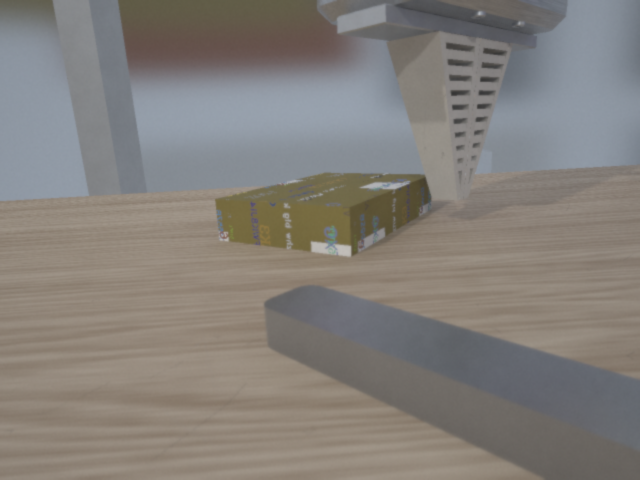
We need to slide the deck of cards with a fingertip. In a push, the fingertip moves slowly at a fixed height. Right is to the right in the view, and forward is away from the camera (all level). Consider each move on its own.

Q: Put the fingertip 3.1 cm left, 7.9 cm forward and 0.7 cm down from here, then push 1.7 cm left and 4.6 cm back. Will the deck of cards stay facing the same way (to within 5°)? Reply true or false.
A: true

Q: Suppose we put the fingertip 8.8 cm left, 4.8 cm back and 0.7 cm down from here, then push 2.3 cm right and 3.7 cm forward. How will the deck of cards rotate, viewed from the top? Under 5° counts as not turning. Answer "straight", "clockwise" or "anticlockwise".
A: straight
